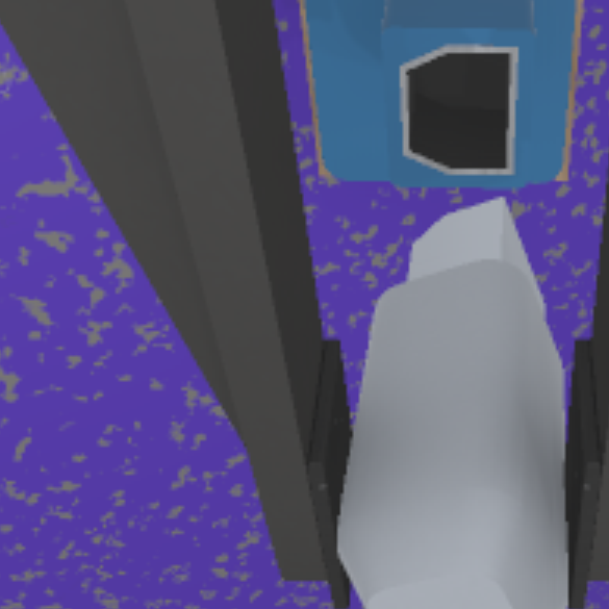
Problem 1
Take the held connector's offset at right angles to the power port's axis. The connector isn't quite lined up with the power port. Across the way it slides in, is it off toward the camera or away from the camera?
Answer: away
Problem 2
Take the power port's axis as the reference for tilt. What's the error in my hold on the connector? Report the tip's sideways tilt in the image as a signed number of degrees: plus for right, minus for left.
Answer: 2.1°
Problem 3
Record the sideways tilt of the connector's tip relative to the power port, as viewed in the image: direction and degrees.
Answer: Right, 2.1°
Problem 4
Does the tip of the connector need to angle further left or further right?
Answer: Further left
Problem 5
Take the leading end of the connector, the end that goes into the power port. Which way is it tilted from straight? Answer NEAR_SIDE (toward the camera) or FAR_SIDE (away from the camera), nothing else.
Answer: FAR_SIDE
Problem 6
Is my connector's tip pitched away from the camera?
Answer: Yes.
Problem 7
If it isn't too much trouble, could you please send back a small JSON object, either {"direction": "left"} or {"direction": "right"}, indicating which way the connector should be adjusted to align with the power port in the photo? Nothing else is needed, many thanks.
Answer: {"direction": "left"}
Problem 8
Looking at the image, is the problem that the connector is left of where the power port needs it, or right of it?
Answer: It's right of it.
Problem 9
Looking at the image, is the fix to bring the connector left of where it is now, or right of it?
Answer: The fix is to bring it left.
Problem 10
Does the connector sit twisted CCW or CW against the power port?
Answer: It sits twisted 21.3° CCW.
